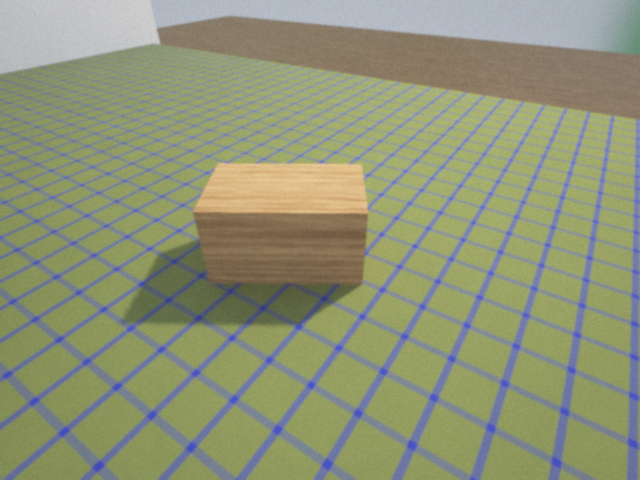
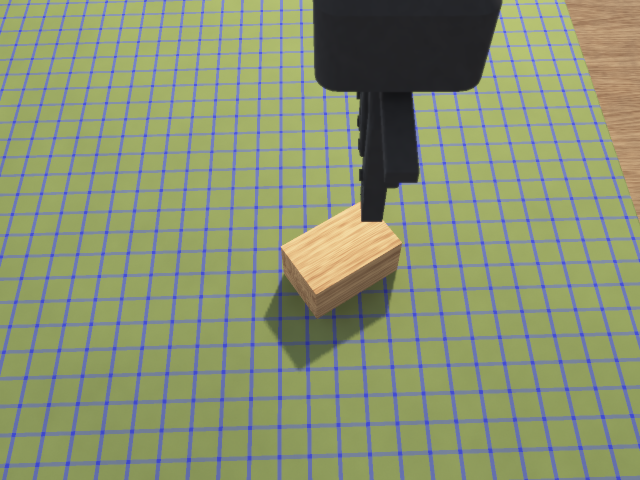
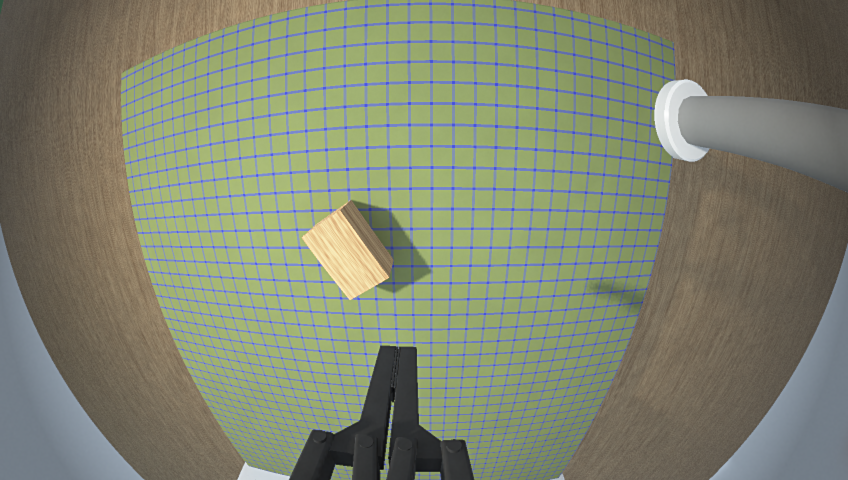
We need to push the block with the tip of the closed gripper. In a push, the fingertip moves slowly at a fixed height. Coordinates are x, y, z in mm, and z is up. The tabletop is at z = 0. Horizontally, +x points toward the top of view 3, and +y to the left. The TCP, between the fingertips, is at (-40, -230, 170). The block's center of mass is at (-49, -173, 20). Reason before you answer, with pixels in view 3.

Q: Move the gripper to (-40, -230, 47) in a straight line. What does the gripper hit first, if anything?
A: Path of the gripper's tip: (398, 354) to (411, 251)
Height above the table: 170 mm to 47 mm
Nothing is in the way.
Answer: Nothing
